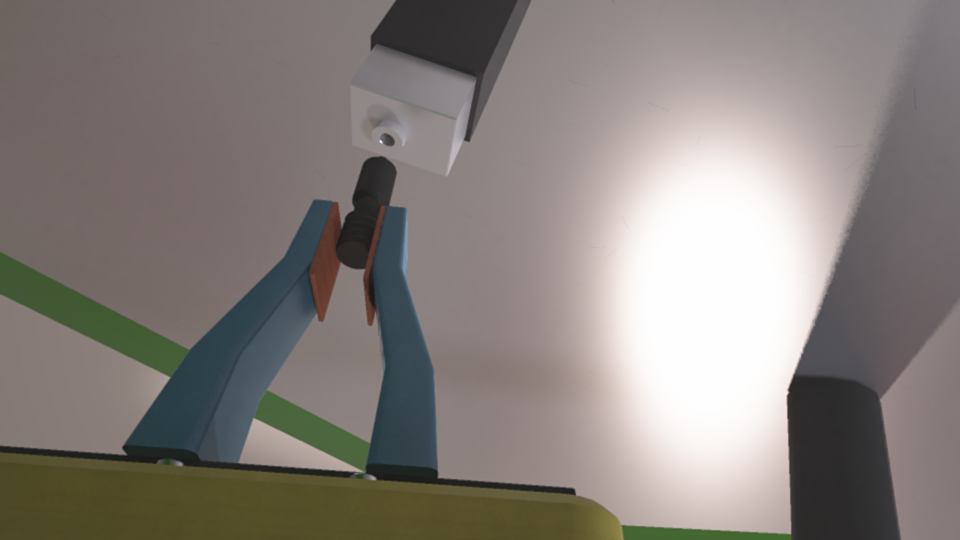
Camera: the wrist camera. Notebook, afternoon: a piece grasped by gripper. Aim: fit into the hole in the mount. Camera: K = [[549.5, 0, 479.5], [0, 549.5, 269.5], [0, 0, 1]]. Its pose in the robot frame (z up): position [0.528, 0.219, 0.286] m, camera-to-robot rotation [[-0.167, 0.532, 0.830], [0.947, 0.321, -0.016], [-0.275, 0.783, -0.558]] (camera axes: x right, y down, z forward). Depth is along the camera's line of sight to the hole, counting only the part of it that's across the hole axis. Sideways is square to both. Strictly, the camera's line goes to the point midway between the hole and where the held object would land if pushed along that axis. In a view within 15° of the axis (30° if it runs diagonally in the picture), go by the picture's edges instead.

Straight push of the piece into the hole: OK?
Not yet. Swing the piece's back end 8° to the left and 14° away from the viewer, pivoting on its tip. Move the piece 2 mm to the left and 2 mm away from the viewer. Then push it straight in.
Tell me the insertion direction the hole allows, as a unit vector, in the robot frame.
[0.00, 0.00, -1.00]
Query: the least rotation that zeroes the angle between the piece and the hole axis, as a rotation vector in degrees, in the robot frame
[12, 11, 0]
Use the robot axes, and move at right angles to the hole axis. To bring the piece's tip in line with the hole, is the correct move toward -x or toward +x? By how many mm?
+x, 1 mm
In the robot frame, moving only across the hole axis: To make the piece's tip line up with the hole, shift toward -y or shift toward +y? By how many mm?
-y, 3 mm
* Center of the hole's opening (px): (387, 140)
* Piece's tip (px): (381, 162)
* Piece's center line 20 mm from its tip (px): (372, 197)
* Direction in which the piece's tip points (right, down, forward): [0.04, -0.72, 0.69]
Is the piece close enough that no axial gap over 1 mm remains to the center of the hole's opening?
No
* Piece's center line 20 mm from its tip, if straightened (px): (359, 202)
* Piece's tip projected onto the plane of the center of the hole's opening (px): (393, 140)
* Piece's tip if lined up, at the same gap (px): (374, 161)
